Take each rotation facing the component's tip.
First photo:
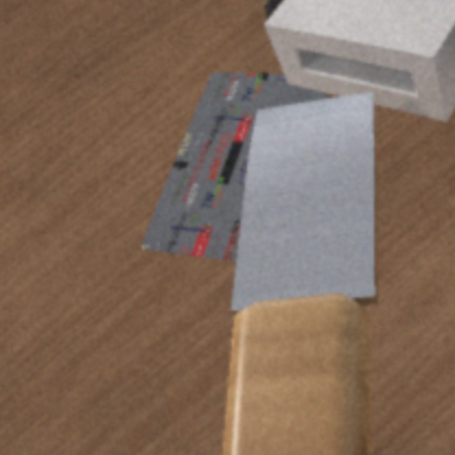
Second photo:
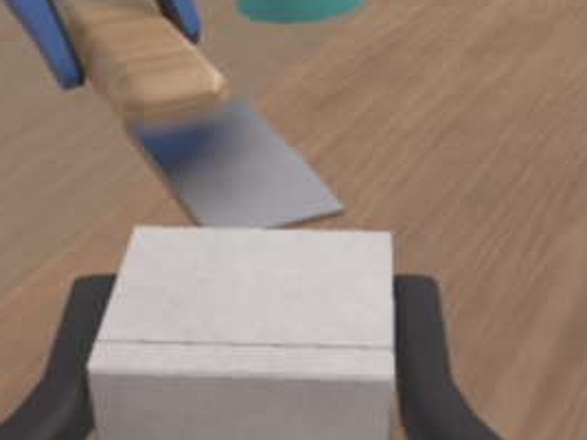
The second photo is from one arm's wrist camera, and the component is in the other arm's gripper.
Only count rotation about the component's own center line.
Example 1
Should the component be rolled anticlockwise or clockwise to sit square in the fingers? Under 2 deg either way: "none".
Anticlockwise
